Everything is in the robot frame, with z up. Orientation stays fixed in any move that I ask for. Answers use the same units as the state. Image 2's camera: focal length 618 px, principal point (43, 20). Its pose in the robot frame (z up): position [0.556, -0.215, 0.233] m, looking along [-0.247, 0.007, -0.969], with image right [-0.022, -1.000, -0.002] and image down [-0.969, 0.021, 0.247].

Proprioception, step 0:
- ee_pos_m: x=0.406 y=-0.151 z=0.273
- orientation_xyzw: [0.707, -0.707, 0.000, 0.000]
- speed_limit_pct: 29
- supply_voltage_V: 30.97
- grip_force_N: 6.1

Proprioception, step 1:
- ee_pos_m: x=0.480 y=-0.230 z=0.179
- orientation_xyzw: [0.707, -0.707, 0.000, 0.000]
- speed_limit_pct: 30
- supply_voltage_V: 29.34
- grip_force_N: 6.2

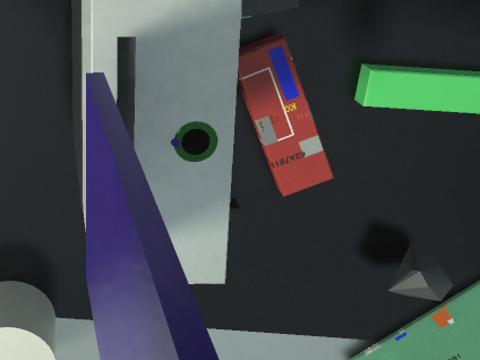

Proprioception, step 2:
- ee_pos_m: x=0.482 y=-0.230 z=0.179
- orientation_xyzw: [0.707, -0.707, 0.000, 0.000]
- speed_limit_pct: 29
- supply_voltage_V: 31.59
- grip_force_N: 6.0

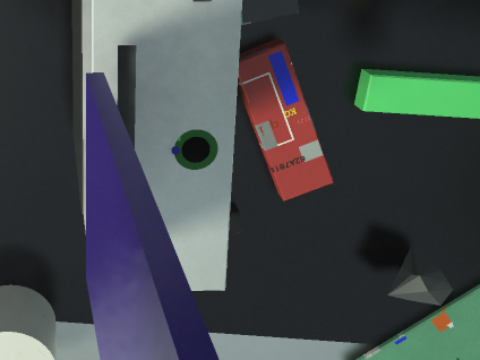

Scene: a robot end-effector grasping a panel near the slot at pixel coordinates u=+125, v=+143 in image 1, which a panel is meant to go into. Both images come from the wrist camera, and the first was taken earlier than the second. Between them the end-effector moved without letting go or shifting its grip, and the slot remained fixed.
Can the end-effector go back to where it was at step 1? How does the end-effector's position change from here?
x=-0.002 y=0.000 z=0.000

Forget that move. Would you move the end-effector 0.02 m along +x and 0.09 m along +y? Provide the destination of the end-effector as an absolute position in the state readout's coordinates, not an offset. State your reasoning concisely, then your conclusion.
Now at x=0.482 y=-0.230 z=0.179
Move by x=0.020 y=0.090 z=0.000
x: 0.482 + 0.020 = 0.502
y: -0.230 + 0.090 = -0.140
z: 0.179 + 0.000 = 0.179
So: x=0.502 y=-0.140 z=0.179
